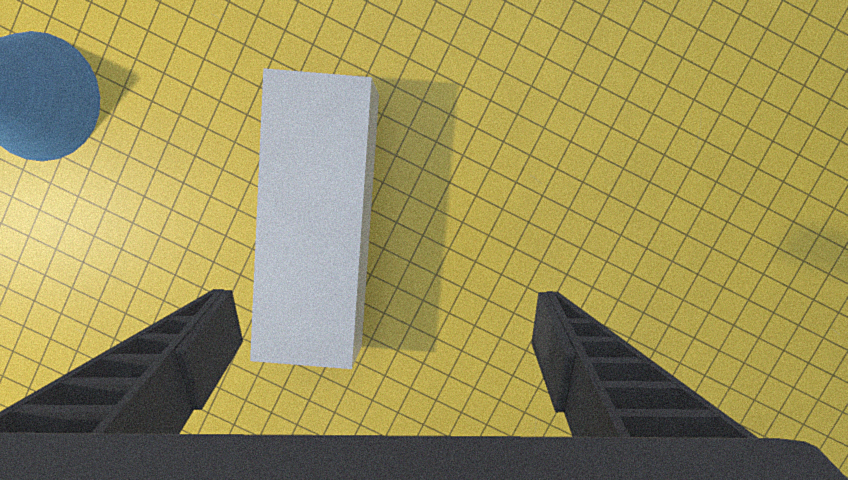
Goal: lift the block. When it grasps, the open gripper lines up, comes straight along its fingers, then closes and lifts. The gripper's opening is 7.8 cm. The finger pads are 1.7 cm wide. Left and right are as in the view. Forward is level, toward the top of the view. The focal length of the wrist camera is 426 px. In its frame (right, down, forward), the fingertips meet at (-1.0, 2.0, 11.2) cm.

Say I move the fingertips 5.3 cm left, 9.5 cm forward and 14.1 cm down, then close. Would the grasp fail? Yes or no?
Yes
